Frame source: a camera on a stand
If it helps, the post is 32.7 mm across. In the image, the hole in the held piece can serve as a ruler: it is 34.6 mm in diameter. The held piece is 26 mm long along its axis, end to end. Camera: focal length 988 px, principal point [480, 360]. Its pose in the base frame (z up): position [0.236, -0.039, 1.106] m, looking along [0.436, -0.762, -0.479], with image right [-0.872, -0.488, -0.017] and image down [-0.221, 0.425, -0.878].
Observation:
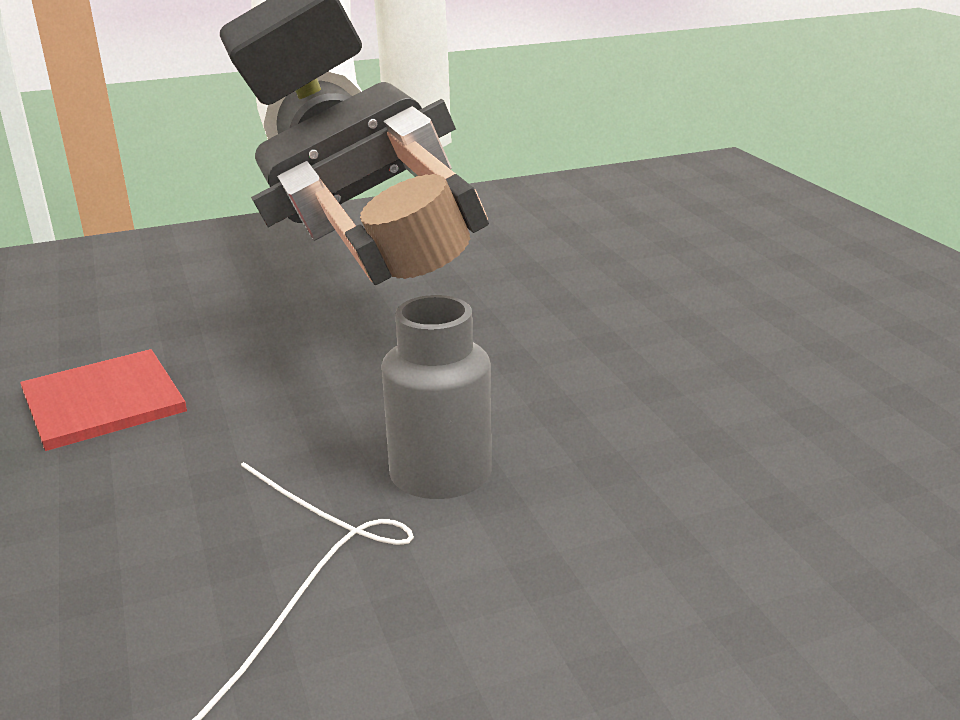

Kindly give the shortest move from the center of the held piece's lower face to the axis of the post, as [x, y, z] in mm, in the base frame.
[-4.4, 4.7, 0.0]
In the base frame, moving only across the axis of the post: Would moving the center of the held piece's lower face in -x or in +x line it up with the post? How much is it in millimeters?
-x, 4.4 mm
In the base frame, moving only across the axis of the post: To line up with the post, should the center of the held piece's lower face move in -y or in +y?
+y
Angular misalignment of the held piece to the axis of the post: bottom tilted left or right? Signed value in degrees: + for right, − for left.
21
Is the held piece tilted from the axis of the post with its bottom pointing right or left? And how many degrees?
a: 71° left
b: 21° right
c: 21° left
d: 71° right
b
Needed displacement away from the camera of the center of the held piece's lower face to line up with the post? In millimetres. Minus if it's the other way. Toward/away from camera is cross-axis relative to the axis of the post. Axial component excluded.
-6.3
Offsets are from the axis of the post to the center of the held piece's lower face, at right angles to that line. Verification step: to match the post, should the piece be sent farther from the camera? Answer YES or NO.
NO
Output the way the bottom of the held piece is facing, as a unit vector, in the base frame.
[-0.27, -0.24, -0.93]
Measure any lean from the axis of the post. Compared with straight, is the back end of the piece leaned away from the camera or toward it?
Toward the camera
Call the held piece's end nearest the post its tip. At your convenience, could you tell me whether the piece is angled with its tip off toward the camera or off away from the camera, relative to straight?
Away
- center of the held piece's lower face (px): [428, 252]
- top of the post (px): [433, 310]
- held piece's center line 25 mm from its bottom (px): [403, 201]
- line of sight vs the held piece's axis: 66°
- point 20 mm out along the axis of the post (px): [431, 267]
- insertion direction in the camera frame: [0.02, 0.88, 0.48]
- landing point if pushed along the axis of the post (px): [430, 304]
